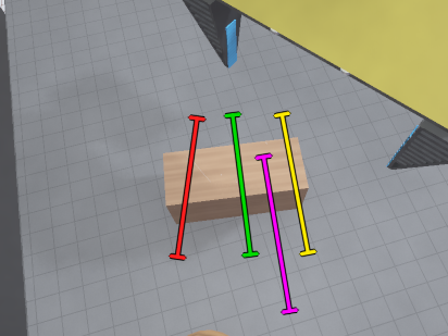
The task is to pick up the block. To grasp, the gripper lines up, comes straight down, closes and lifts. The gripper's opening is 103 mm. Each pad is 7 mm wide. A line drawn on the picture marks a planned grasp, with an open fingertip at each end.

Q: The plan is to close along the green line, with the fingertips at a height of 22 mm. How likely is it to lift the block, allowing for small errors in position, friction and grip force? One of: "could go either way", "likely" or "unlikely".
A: likely
